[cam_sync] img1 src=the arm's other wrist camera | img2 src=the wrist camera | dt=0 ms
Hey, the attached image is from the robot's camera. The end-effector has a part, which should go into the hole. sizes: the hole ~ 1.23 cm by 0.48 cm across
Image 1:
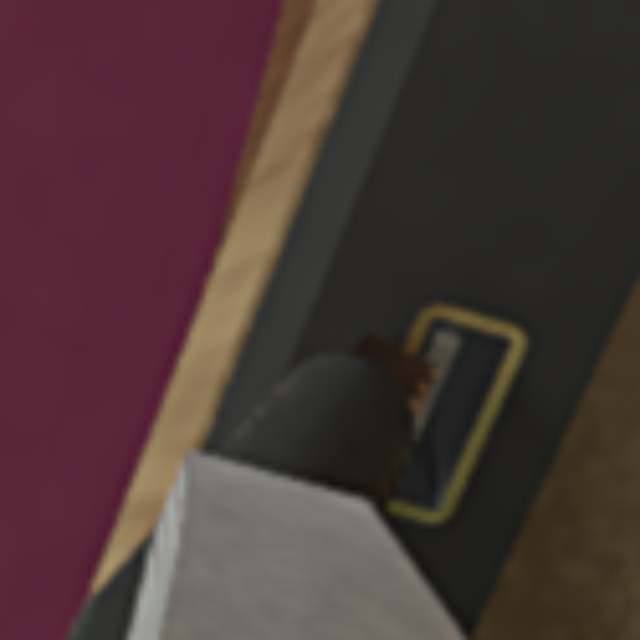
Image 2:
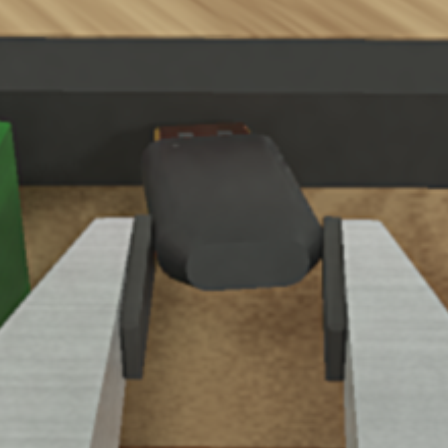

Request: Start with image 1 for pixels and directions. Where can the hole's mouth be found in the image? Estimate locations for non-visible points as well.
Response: [435, 415]
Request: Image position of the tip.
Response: [364, 442]
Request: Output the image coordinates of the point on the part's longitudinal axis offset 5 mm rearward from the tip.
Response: [341, 471]
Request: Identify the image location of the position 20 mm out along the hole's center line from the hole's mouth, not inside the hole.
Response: [448, 623]
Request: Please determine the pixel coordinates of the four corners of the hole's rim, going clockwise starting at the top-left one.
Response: [433, 314], [515, 338], [437, 513], [357, 490]
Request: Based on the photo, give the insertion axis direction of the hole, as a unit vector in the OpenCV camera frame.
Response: [0.01, -0.58, 0.82]
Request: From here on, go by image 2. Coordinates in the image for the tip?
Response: [201, 139]
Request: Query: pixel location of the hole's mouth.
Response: [202, 145]
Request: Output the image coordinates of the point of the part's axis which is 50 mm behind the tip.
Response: [245, 257]
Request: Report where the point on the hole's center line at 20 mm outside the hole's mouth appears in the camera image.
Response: [195, 228]
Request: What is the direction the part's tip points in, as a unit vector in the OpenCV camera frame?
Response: [-0.13, -0.28, 0.95]
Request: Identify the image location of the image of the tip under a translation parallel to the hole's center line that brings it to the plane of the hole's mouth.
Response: [203, 119]
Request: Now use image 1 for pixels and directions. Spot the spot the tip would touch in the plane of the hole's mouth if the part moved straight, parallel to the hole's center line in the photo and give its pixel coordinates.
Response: [362, 390]
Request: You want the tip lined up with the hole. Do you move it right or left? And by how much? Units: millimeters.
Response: right, 4.0 mm
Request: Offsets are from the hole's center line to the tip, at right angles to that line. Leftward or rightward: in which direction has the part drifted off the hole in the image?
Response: Leftward
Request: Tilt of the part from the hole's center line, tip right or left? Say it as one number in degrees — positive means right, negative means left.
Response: 14
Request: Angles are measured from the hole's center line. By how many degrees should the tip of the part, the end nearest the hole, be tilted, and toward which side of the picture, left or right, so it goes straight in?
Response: 14° to the left
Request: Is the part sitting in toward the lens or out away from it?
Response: in
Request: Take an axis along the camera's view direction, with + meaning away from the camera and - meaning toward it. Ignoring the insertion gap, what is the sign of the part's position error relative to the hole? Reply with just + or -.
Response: -
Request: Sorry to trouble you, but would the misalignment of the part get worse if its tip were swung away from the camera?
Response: Yes
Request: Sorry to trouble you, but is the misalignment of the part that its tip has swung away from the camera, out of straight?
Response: Yes
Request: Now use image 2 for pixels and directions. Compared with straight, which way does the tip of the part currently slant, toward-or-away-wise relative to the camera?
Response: Away from the camera
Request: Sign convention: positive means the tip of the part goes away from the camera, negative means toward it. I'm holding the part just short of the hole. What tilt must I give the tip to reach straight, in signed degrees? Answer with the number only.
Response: -20
